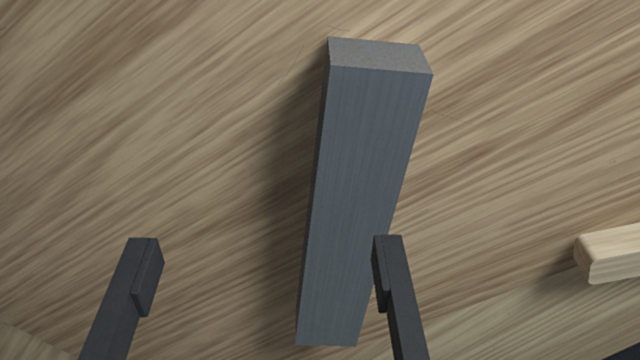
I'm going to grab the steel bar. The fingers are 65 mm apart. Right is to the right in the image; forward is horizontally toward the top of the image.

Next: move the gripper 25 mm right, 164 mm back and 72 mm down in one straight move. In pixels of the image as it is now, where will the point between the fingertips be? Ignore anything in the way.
[329, 334]

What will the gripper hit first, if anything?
Nothing

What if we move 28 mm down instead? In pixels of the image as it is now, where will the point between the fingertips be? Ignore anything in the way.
[272, 190]

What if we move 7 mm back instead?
[269, 264]

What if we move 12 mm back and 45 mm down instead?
[276, 185]

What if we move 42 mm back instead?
[275, 325]

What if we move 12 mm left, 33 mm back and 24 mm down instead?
[246, 260]

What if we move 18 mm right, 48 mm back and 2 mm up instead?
[323, 337]

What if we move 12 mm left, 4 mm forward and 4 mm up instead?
[226, 248]

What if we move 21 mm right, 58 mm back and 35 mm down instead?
[328, 276]
